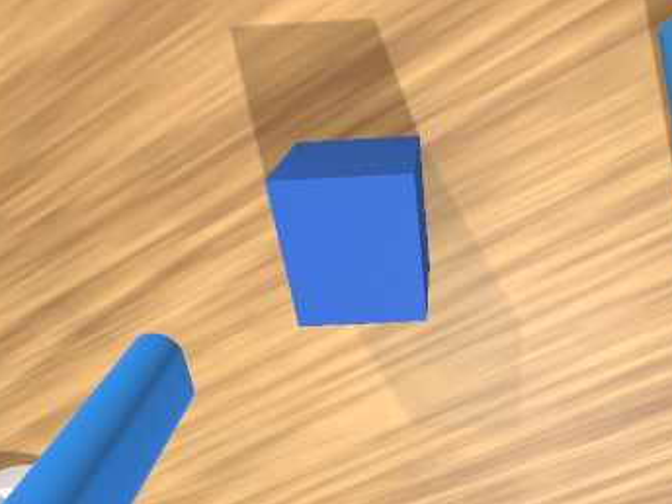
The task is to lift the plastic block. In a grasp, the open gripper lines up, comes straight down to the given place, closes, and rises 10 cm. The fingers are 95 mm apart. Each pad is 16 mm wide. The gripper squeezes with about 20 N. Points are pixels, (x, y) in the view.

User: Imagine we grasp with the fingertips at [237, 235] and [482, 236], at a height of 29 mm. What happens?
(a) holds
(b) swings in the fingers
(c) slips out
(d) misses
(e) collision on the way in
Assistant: a
